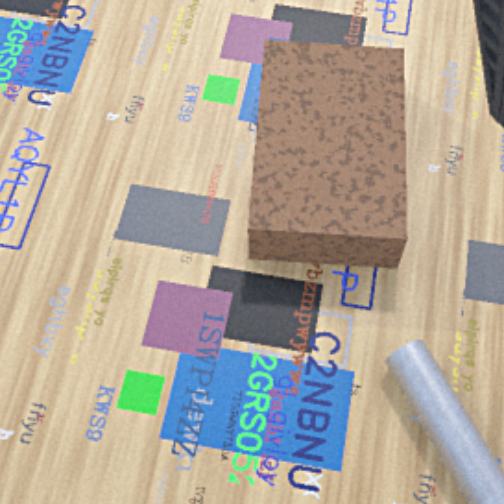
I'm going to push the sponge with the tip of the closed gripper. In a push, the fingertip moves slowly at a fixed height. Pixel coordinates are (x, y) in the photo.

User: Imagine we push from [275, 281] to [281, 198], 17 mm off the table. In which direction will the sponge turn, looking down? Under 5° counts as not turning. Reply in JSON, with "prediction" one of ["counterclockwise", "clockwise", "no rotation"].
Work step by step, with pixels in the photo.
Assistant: In the photo, it goes mostly up.
The center of mass is at [328, 150].
The push's line passes left of the center of mass.
Pushing up, left of the center of mass, turns it clockwise.
Answer: {"prediction": "clockwise"}
